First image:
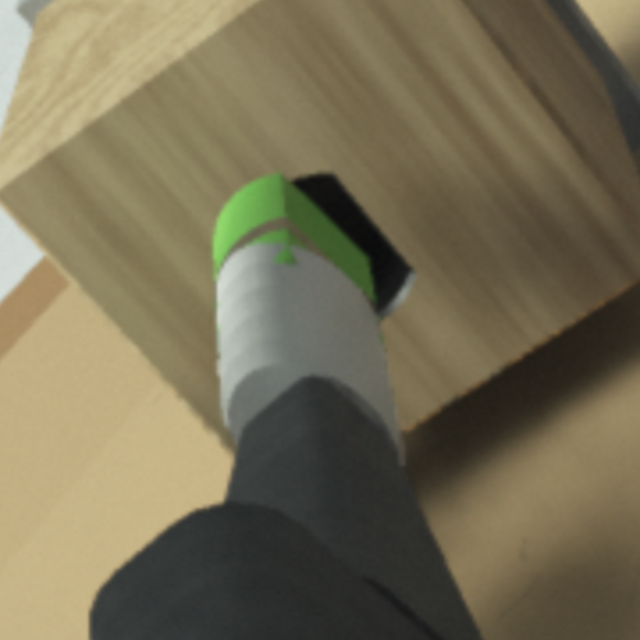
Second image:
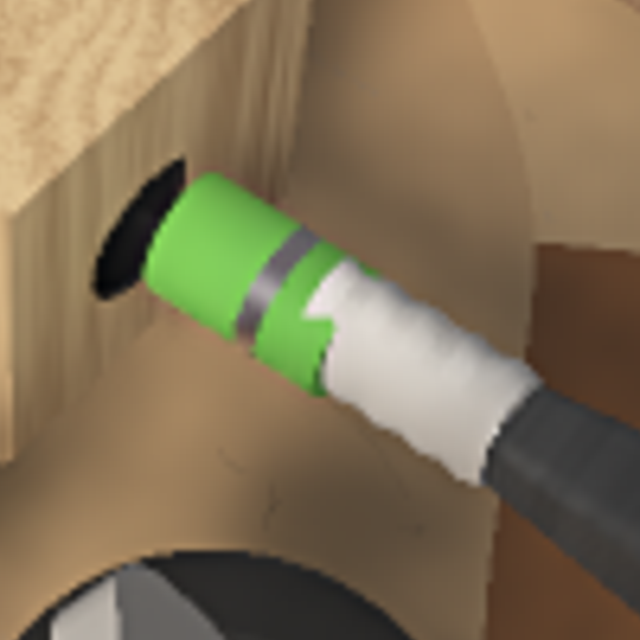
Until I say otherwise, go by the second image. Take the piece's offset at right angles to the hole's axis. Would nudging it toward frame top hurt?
Yes
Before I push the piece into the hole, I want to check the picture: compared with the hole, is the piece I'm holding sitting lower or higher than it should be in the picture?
higher
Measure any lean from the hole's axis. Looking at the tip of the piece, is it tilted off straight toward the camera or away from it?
Toward
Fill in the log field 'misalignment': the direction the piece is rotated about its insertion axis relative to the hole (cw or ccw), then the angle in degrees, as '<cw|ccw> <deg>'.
ccw 5.4
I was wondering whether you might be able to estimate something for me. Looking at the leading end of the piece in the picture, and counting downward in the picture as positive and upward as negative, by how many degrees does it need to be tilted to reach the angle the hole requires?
-2.8°
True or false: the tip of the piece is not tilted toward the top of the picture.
True
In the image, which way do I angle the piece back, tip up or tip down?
Tip up
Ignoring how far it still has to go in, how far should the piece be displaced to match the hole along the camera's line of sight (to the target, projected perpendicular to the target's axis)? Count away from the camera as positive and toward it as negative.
+4.3 mm
